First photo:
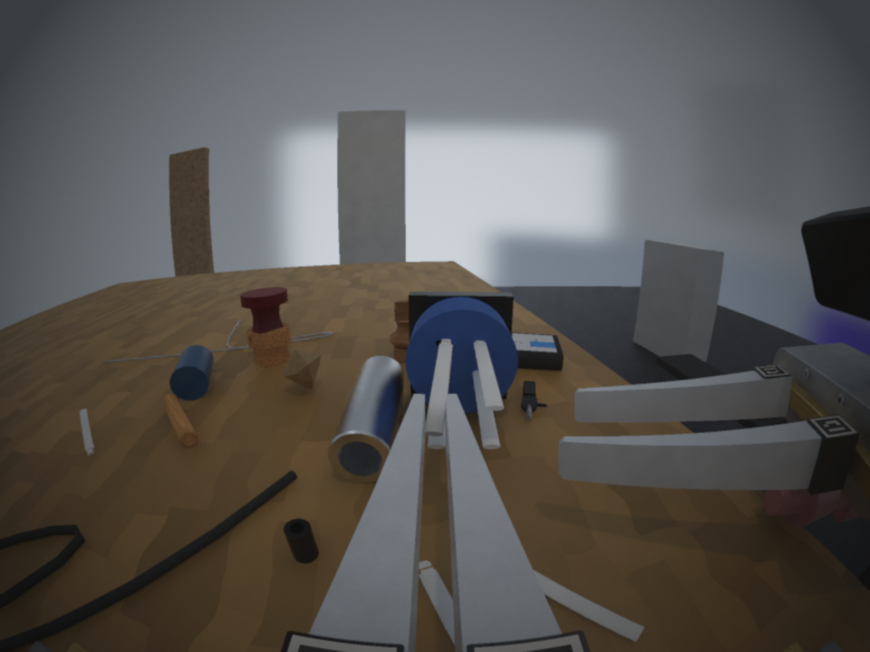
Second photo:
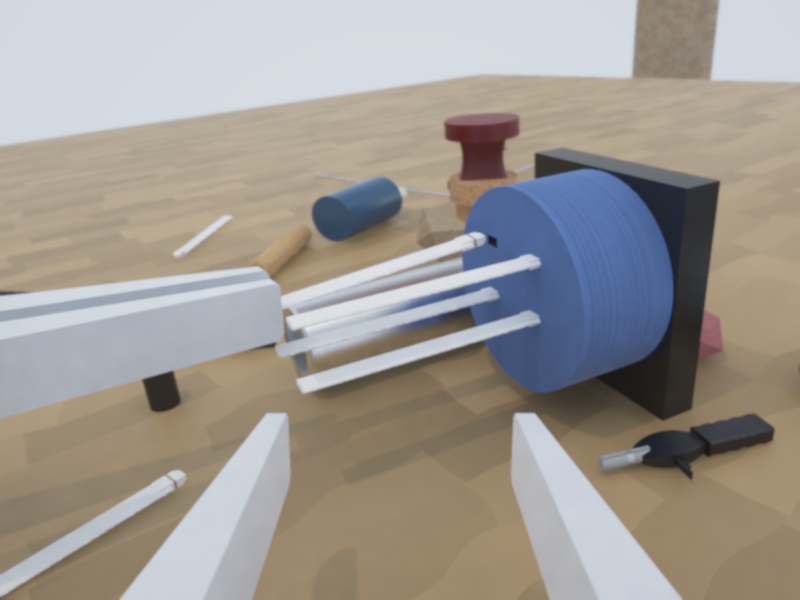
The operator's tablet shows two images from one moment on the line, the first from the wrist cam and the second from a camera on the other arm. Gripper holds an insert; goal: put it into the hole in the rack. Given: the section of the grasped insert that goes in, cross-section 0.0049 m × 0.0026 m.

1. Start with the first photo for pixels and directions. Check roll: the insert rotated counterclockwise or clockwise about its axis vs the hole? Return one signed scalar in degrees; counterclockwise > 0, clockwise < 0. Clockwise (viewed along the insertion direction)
-2

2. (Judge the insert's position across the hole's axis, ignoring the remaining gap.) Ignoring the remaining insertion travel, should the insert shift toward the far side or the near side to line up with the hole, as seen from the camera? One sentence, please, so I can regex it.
It should shift toward the far side.

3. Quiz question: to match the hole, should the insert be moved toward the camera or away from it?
Away from it

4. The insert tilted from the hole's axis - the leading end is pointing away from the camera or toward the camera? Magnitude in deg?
6° toward

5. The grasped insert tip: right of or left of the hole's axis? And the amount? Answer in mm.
3 mm right

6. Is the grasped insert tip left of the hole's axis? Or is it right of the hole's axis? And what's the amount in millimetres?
3 mm right

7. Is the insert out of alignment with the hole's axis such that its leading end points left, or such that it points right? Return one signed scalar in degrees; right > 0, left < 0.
+3

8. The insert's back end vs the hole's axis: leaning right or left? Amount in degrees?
3° left
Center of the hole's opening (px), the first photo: (440, 343)
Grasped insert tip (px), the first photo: (446, 340)
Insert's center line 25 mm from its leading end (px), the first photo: (443, 362)
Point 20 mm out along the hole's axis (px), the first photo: (439, 356)
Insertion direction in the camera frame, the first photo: [0.03, -0.29, 0.96]
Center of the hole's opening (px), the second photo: (492, 241)
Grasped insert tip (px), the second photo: (482, 237)
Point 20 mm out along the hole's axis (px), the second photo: (436, 254)
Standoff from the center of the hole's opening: 5 mm
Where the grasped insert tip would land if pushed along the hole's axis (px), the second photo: (498, 233)
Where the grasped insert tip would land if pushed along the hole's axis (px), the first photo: (446, 337)

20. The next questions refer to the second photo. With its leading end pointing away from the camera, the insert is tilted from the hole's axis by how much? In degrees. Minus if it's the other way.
-5

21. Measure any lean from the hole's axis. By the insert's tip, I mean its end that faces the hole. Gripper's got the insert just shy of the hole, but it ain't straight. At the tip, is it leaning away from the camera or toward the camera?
Toward
